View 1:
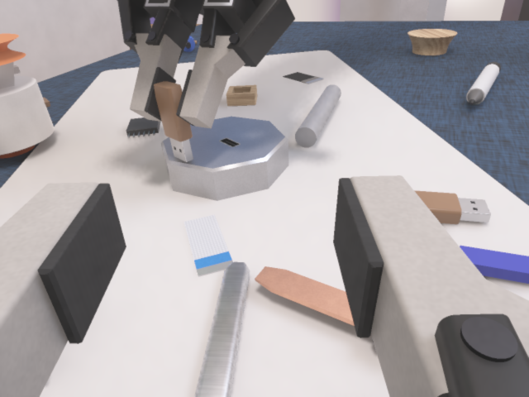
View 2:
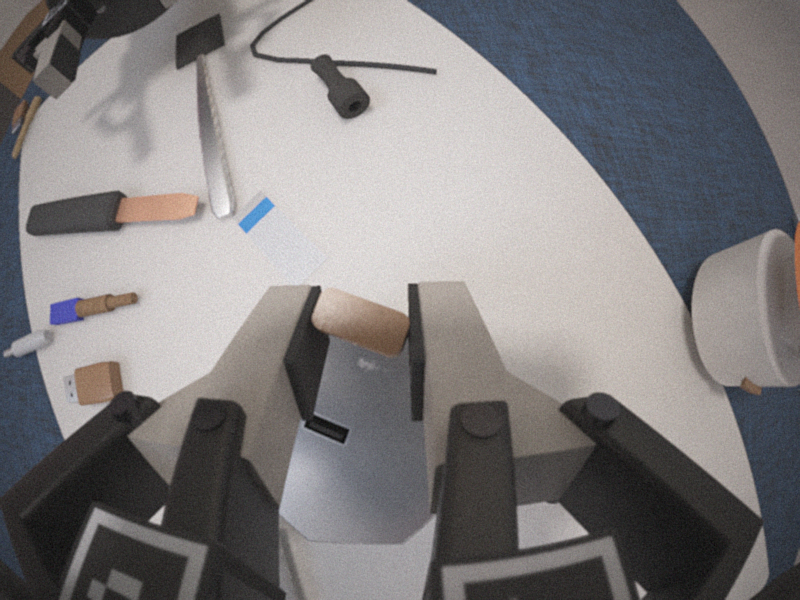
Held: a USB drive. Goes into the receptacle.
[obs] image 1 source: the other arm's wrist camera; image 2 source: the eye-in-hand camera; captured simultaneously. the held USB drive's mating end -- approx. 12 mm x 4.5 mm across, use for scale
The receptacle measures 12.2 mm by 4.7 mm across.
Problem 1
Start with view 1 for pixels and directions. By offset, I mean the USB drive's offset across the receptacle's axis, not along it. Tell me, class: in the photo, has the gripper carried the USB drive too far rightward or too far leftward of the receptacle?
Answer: It has carried it too far leftward.
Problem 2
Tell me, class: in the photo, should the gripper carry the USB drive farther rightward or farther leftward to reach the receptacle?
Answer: It should carry it farther rightward.
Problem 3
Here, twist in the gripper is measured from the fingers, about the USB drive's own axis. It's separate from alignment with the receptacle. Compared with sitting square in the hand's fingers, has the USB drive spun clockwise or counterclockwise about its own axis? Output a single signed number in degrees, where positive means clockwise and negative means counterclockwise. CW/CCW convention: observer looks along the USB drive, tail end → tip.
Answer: 20.8
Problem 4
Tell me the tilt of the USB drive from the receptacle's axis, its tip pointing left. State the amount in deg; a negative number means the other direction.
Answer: -2.1
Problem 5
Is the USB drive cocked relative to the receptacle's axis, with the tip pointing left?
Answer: No
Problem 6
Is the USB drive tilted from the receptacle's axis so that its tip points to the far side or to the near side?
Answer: Near side
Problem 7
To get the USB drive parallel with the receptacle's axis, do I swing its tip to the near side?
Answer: No
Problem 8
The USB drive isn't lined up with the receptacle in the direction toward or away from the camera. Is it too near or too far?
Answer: Too near
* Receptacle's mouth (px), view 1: (229, 142)
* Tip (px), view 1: (183, 158)
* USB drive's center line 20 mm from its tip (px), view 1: (175, 121)
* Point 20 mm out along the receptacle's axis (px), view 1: (225, 107)
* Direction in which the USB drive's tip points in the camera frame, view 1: [0.10, 0.85, 0.52]
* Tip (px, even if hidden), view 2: (370, 335)
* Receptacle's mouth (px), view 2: (326, 428)
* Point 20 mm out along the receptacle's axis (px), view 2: (307, 445)
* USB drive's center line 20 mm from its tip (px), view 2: (366, 329)
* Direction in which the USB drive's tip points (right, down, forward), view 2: [-0.04, 0.16, 0.99]
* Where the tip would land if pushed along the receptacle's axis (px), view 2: (370, 335)
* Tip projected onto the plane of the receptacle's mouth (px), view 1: (183, 158)
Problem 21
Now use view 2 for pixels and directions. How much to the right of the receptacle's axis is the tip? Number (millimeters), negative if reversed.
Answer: 12.1
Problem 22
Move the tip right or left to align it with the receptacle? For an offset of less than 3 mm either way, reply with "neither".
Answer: Left
